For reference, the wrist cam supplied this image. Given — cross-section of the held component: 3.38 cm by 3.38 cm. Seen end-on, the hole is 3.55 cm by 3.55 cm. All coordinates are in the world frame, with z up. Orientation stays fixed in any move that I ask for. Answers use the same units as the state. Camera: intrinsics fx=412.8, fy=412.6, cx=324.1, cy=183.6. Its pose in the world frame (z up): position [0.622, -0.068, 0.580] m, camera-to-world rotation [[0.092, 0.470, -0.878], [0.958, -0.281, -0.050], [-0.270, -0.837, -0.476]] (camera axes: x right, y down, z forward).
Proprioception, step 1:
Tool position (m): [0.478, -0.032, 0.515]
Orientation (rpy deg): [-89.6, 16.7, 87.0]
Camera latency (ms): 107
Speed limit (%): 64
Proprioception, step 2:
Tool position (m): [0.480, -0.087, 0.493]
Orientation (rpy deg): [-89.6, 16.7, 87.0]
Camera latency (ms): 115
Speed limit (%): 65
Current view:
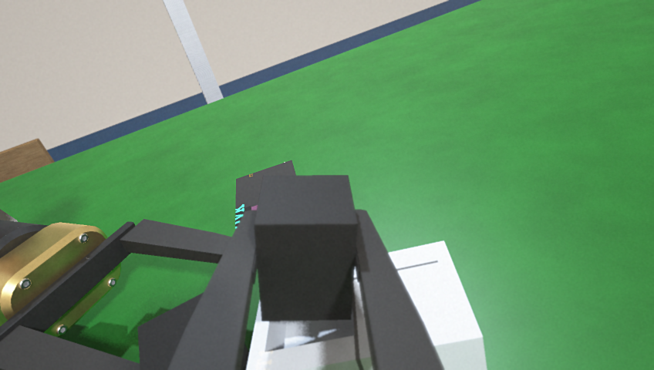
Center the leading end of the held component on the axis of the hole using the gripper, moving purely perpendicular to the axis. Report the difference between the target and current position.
[0.004, -0.001, 0.000]
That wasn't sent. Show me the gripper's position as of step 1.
[0.478, -0.032, 0.515]
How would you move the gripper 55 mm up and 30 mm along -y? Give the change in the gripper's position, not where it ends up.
[0.000, -0.030, 0.055]
